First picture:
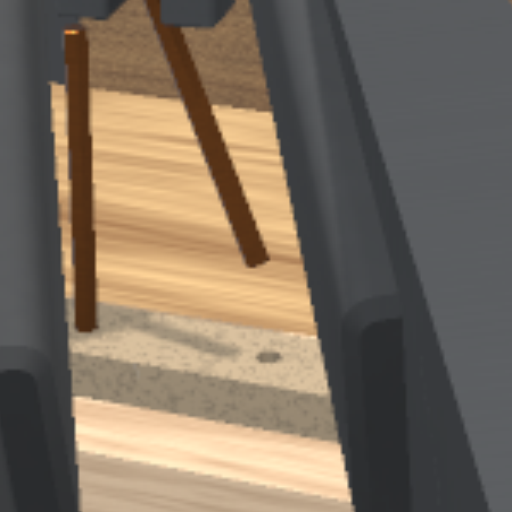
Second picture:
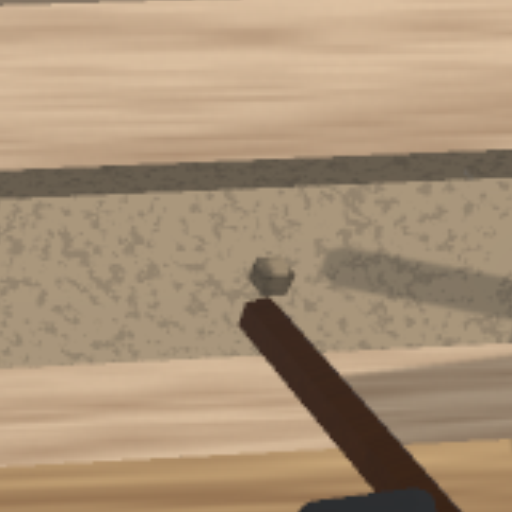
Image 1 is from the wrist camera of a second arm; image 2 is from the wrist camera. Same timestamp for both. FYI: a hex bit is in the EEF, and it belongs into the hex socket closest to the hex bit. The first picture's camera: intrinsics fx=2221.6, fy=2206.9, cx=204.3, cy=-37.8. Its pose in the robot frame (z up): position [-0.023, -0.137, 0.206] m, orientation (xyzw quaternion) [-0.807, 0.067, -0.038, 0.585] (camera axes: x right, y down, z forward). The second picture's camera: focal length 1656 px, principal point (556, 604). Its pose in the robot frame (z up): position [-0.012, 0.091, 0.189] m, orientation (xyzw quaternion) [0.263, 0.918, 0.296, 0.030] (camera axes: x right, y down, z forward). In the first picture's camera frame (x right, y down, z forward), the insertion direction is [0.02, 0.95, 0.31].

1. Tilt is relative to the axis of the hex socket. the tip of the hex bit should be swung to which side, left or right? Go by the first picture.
left

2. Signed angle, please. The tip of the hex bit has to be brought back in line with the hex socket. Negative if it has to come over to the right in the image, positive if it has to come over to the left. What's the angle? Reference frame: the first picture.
20°

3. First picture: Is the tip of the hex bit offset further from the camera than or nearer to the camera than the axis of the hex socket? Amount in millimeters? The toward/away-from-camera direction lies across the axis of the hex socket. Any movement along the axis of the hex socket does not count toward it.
Nearer, 3 mm

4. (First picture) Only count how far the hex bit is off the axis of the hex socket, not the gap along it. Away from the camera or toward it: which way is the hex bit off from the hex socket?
toward

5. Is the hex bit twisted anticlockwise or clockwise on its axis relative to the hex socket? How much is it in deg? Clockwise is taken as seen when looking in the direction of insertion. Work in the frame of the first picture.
Anticlockwise, 4 degrees

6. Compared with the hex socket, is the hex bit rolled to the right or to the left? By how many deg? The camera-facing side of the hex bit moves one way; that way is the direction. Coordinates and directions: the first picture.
Right, 4 degrees

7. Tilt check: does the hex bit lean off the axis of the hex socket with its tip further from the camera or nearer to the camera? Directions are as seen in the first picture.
Nearer
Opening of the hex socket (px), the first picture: (268, 357)
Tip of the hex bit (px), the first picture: (258, 263)
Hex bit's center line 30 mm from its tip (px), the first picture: (179, 59)
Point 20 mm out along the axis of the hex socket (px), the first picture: (267, 225)
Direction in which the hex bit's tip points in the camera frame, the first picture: [0.35, 0.92, 0.16]
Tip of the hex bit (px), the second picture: (260, 317)
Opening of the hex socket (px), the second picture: (271, 276)
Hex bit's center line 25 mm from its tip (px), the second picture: (389, 468)
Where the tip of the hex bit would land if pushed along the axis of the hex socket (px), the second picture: (269, 237)
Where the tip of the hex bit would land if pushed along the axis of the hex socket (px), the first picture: (259, 368)
